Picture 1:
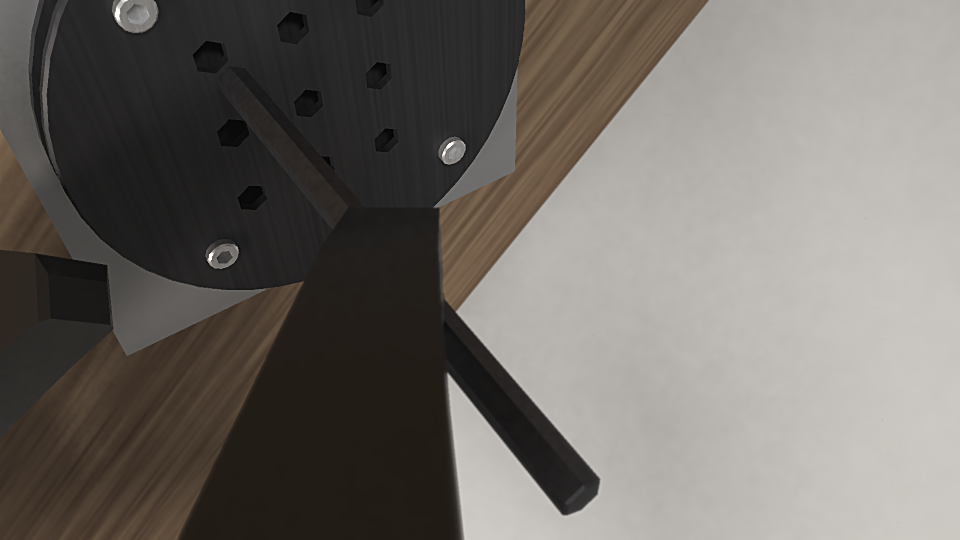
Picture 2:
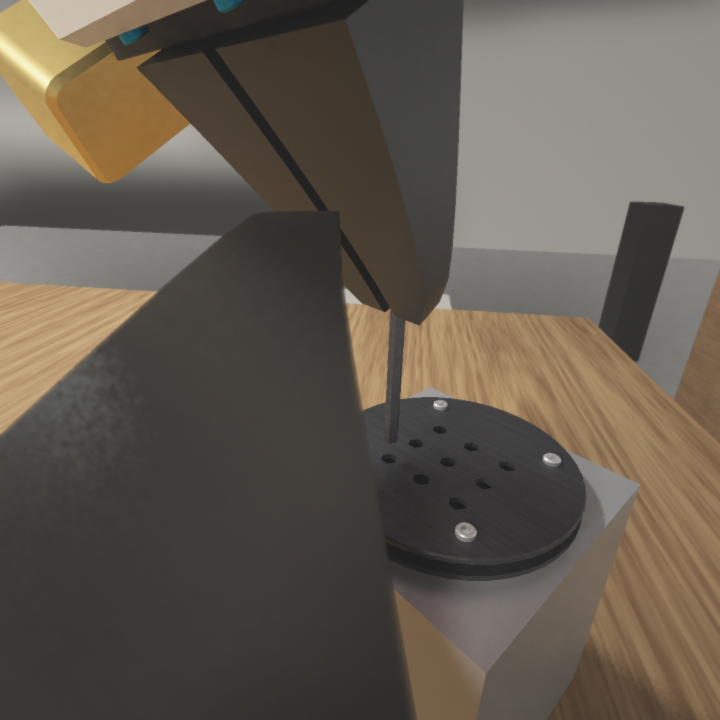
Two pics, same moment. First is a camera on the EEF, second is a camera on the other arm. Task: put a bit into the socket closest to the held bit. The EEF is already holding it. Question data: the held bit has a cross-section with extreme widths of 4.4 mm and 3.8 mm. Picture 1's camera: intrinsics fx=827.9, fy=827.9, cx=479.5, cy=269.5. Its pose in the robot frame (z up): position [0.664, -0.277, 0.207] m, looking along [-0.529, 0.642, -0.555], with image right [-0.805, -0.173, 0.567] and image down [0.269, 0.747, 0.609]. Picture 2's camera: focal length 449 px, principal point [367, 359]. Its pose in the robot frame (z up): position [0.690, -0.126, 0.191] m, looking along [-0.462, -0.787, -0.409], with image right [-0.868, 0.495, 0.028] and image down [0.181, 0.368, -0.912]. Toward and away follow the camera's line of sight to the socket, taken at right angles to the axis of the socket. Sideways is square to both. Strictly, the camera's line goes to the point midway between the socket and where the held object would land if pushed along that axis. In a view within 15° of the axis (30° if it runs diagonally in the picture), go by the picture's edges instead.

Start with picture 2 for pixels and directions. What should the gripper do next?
It's lined up and straight, so slide it straight in.
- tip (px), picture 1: [232, 79]
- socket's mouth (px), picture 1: [210, 57]
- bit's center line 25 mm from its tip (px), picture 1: [320, 184]
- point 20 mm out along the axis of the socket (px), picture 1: [274, 133]
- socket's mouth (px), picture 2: [389, 458]
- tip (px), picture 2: [390, 440]
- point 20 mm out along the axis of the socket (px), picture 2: [392, 401]
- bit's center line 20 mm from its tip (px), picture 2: [394, 381]
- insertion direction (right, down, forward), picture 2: [-0.03, 0.91, 0.41]
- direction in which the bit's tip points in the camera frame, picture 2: [-0.03, 0.91, 0.41]
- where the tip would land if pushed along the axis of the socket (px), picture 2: [389, 457]
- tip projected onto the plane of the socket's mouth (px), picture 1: [213, 56]
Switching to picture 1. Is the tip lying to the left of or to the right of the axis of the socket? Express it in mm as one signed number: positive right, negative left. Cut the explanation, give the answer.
0.3
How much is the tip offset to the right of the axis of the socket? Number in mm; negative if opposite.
0.3
